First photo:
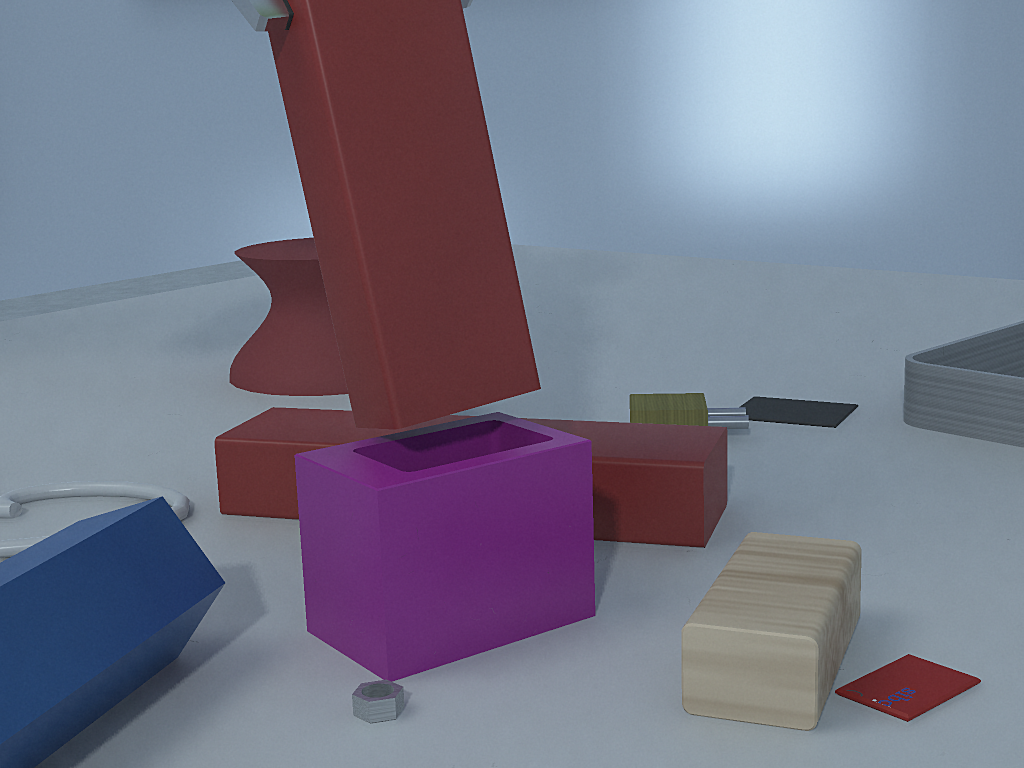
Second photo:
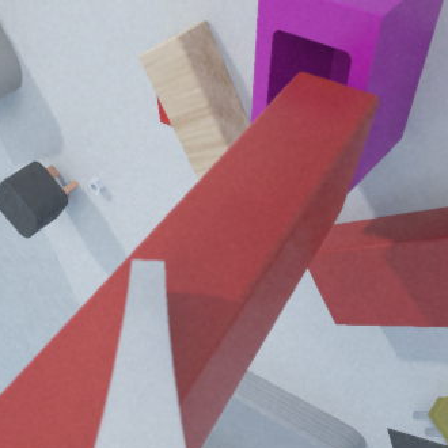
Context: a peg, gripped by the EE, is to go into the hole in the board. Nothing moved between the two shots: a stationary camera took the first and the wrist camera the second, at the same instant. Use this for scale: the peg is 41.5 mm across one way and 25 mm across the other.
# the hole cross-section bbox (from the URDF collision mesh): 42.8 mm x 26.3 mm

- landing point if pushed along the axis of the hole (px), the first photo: [449, 431]
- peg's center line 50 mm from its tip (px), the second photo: [254, 239]
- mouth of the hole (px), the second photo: [302, 109]
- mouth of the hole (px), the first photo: [453, 444]
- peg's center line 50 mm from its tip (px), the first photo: [405, 208]
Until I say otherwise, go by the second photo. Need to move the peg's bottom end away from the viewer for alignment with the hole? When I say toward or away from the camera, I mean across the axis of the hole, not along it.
yes
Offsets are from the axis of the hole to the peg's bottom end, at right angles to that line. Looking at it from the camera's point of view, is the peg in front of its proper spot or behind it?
front
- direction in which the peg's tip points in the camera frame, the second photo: [0.47, -0.65, 0.59]
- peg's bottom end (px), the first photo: [448, 407]
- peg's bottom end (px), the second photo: [320, 148]
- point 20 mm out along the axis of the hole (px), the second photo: [266, 139]
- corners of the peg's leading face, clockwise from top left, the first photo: [353, 427], [493, 388], [544, 388], [397, 429]
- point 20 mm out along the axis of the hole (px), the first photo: [450, 363]
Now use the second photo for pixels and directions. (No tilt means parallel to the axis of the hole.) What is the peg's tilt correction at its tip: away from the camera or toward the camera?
The tip needs 9.7° toward the camera.
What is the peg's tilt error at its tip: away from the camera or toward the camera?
The tip is off by 9.7° away from the camera.
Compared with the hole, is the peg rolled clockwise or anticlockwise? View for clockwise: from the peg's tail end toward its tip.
clockwise
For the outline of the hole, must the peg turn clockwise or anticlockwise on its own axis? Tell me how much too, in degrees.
anticlockwise, 3.9°
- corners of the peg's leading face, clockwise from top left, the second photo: [297, 70], [381, 96], [340, 215], [271, 189]
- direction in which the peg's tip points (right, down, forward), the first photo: [0.20, 0.97, 0.11]
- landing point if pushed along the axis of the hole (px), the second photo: [330, 139]
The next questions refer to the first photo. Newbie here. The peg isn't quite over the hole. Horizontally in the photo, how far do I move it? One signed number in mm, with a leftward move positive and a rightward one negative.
-1 mm
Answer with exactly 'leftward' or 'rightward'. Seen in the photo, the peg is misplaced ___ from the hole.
leftward
